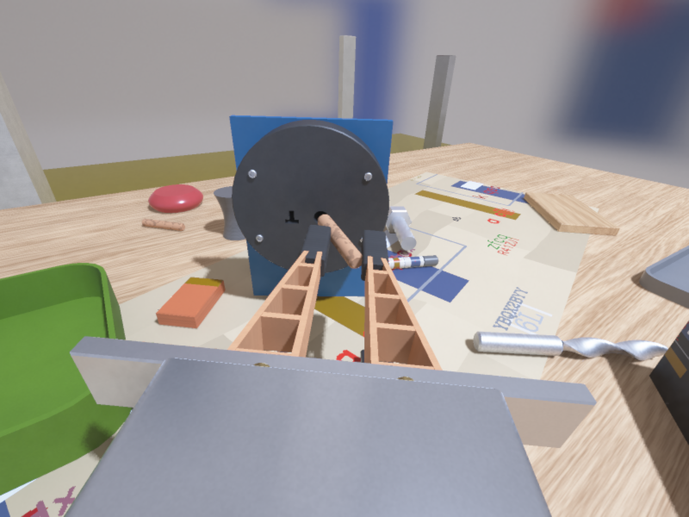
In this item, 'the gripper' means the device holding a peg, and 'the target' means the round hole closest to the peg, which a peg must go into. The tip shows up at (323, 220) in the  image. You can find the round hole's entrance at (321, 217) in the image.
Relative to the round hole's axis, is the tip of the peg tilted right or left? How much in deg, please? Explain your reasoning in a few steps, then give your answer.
Tip at (323, 220)
30 mm back along its center line: (346, 248)
If it were straight, that would be at (321, 247)
The difference has a component of 25.2 px right
At about 2.23 px/mm, that's 25.2 / 2.23 = 11.3 mm
Its tail end leans asin(11.3 / 30) = 22° that way, so its tip points left
So: left, 22 deg

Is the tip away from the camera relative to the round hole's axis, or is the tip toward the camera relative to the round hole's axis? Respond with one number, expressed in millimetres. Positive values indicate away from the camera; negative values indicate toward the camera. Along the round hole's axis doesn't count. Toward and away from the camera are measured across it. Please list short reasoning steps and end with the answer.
Tip at (323, 220), round hole at (321, 217)
Gap along the axis ≈ 7.2 mm
Pushed straight in, it lands at (324, 214)
Its miss has a component of 3.4 px toward the camera
Scale that way ≈ 1.71 px/mm
Offset = 3.4 / 1.71 = 2.0 mm
So: -2.0

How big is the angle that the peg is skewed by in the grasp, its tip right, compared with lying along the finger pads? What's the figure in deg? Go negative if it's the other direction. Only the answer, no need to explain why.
-26
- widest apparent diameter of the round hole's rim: 15 px
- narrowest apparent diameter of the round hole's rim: 14 px
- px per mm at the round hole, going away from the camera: 1.7
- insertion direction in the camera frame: [-0.02, -0.50, 0.86]
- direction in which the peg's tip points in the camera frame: [-0.39, -0.52, 0.76]
